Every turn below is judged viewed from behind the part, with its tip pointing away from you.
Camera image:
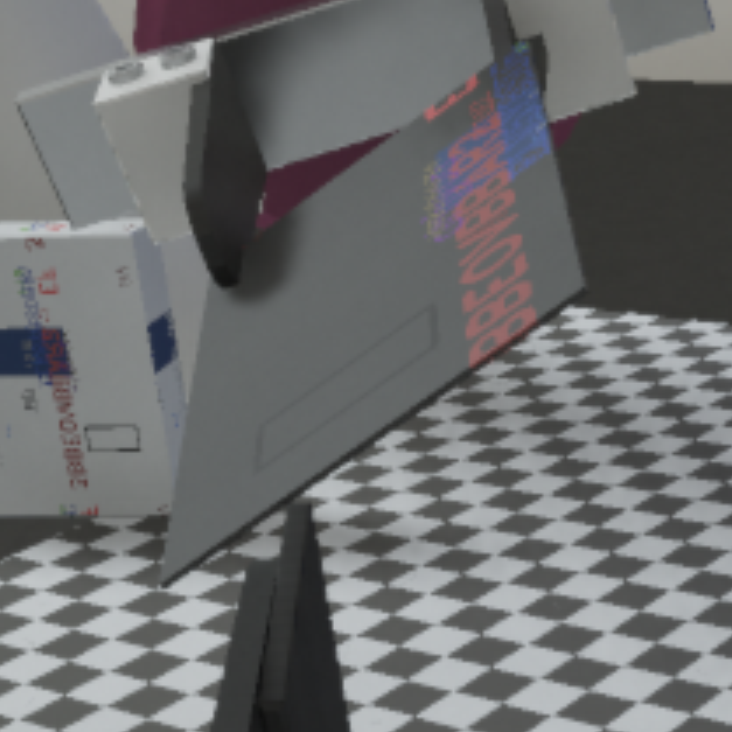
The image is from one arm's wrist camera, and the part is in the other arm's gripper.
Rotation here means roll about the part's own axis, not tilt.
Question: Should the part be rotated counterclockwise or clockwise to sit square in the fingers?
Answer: counterclockwise
